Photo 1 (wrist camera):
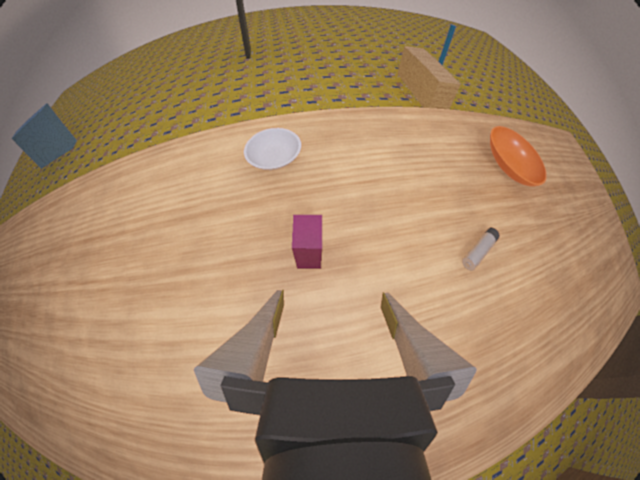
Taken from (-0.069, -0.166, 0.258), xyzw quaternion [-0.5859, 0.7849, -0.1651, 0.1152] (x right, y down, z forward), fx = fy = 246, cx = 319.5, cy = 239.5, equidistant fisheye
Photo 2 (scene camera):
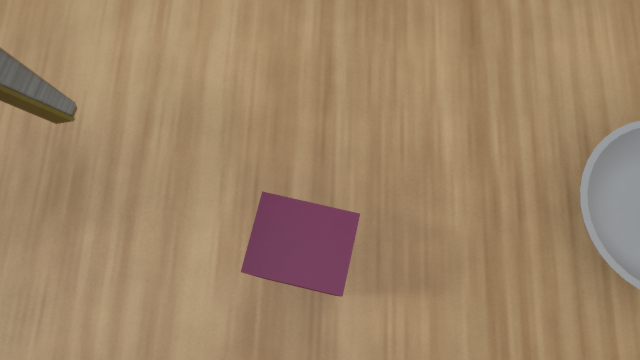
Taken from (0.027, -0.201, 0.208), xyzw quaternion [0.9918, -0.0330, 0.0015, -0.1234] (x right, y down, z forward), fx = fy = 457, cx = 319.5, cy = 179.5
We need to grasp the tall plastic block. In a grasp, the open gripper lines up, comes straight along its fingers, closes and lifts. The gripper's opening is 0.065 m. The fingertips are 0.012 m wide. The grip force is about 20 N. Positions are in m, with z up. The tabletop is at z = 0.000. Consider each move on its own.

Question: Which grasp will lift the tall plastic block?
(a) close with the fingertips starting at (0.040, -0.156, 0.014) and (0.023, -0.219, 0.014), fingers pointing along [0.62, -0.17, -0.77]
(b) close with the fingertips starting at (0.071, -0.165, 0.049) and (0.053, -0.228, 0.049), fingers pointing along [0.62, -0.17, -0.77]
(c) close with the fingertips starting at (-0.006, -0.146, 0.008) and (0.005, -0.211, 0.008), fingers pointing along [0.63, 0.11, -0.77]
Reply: (a)

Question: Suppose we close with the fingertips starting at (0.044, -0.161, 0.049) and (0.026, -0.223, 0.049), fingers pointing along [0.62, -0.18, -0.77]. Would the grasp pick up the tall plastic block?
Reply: Yes.

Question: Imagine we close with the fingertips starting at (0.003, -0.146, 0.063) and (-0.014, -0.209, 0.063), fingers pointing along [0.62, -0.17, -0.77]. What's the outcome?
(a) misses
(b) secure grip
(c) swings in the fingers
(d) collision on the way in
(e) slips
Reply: a

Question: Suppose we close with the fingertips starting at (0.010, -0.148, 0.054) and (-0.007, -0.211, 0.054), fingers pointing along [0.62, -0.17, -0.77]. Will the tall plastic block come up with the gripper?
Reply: No

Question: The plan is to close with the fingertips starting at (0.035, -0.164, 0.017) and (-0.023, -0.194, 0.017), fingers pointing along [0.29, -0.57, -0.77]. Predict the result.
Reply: It slips out as the fingers close.

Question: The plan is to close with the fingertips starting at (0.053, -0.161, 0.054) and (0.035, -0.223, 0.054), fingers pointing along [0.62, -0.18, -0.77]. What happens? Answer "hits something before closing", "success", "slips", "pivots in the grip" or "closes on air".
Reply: success

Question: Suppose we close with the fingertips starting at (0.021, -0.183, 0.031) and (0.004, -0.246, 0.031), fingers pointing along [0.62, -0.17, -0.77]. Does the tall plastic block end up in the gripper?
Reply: No
